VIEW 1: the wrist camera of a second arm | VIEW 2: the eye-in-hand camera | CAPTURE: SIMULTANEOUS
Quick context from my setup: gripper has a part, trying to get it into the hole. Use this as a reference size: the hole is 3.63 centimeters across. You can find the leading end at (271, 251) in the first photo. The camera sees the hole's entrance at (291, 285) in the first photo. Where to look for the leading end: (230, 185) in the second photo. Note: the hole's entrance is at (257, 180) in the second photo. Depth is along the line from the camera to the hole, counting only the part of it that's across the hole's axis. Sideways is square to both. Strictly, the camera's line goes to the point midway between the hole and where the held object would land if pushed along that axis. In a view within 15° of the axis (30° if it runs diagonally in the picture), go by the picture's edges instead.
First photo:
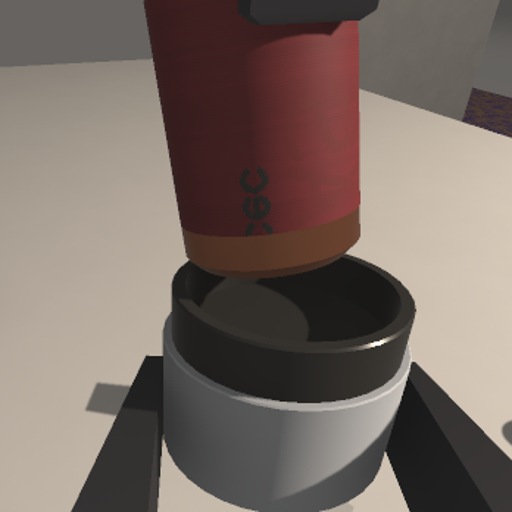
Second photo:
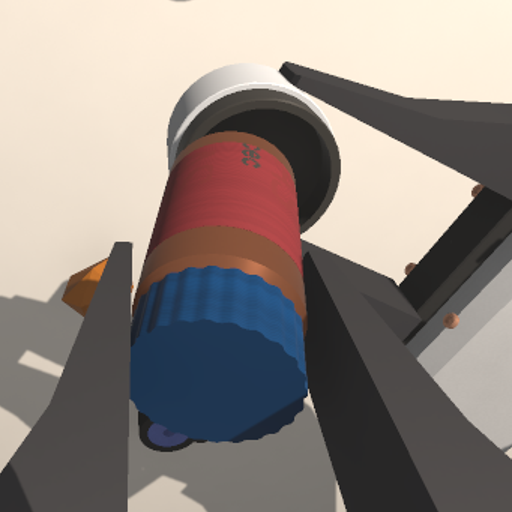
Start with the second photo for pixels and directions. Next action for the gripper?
Swing the part's back end 11.3° right and 2.9° towards the camera, pivoting on its leading end. Move the part 7 mm right and 3 mm away from the camera. Then guide it straight in.
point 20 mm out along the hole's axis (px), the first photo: (308, 165)
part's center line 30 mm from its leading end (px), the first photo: (254, 60)
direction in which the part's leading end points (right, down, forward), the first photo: [0.14, 0.88, 0.46]
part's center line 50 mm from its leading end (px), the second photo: (215, 333)
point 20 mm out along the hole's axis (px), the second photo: (273, 216)
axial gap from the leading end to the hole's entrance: 4 mm
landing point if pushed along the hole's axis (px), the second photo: (228, 179)
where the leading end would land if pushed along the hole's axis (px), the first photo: (269, 269)
